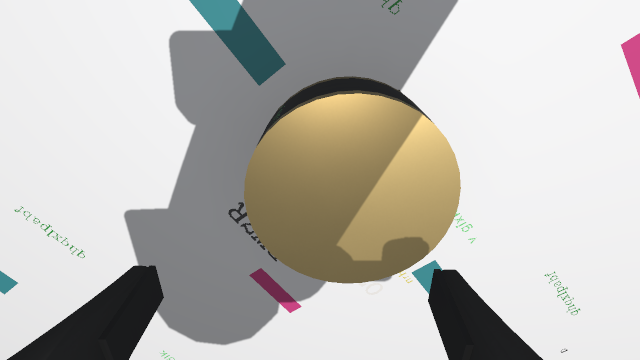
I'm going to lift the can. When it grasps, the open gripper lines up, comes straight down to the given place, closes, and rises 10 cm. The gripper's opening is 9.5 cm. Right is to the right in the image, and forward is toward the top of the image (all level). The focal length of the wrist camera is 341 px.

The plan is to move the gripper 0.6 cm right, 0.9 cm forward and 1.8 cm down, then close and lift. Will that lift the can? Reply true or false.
false

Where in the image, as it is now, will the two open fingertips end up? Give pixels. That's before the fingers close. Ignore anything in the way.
(191, 230) and (436, 232)

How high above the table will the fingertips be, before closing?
4.3 cm

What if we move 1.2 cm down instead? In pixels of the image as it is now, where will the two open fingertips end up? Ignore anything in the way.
(173, 259) and (421, 262)

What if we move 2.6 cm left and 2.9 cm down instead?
(130, 232) and (351, 235)
